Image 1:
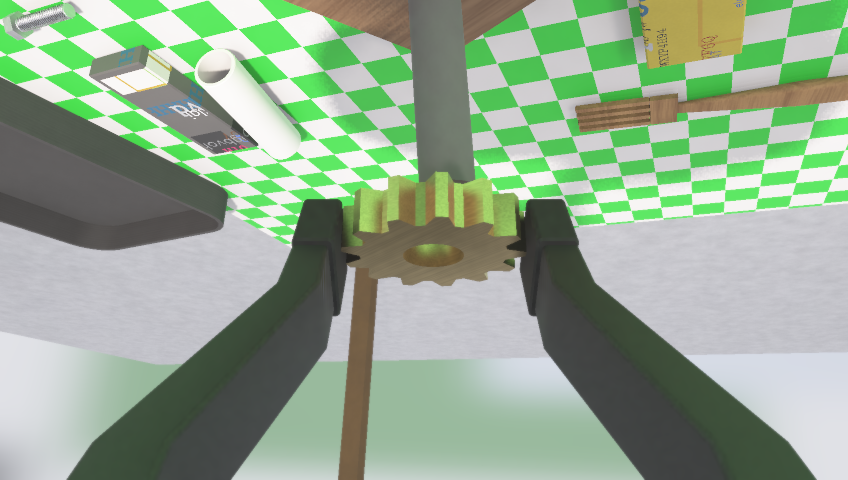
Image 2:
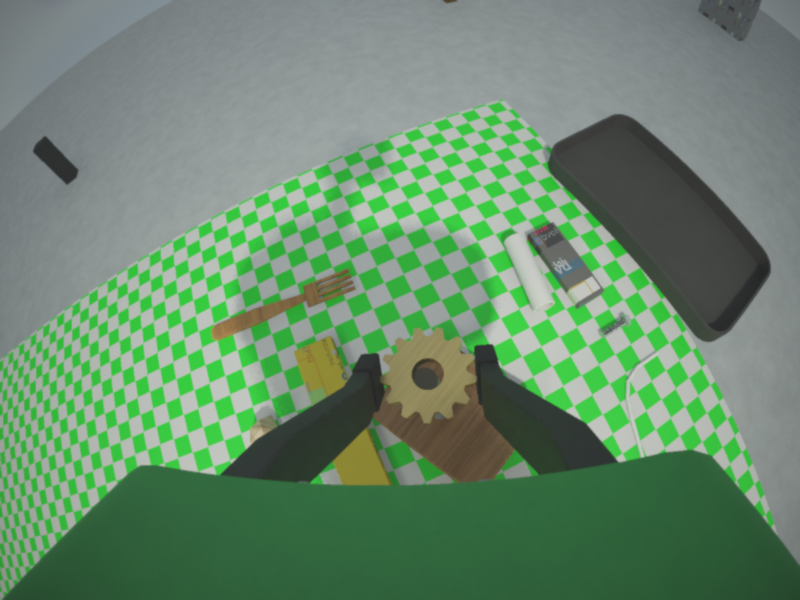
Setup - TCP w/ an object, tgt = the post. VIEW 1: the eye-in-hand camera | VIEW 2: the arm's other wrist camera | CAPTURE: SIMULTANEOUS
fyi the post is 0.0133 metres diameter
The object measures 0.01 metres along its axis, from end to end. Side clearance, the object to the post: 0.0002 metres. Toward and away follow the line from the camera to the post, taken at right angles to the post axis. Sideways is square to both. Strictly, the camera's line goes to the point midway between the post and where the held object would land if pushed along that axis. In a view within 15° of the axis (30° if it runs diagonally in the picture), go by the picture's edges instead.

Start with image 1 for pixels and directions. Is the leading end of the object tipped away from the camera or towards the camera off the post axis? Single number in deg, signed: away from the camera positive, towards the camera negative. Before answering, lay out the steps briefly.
Leading end at (433,215)
10 mm back along its center line: (433,256)
If it were straight, that would be at (435,258)
The difference has a component of 1.6 px towards the camera
At about 0.98 px/mm, that's 1.6 / 0.98 = 1.6 mm
Its rear end leans asin(1.6 / 10) = 9° that way, so its leading end points away from the camera
Answer: 9
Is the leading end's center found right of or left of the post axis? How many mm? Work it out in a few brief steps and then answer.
Leading end at (433,215), post at (447,189)
Gap along the axis ≈ 6.3 mm
Pushed straight on, it lands at (431,189)
Its miss has a component of 16.2 px left
Scale that way ≈ 4.31 px/mm
Offset = 16.2 / 4.31 = 3.8 mm
Answer: Left, 3.8 mm
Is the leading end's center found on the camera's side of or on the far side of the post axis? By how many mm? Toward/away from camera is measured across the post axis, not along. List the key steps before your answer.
Image 1: leading end at (433,215), post at (447,189)
Image 2: leading end at (429,377), post at (423,381)
Let g be the gap along the axis, d the offset away from image 1's camera, and s the offset to the right in image 1
s ≈ -3.8 mm
In image 1 it looks 5.8 mm out along the axis: 0.95 g + 0.32 d = 5.8
In image 2 it looks 0.1 mm out along the axis: 0.32 g + 0.86 d + 0.4 s = 0.1
Solving: g = 6.3 mm, d = -0.4 mm
Answer: Camera's side, 0.4 mm
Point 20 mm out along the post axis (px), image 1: (453,273)
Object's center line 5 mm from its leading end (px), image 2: (428,375)
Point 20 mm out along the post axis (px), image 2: (415,367)
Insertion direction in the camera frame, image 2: [0.22, 0.47, 0.86]
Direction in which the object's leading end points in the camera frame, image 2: [0.16, 0.33, 0.93]
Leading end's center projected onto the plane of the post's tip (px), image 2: (431,381)
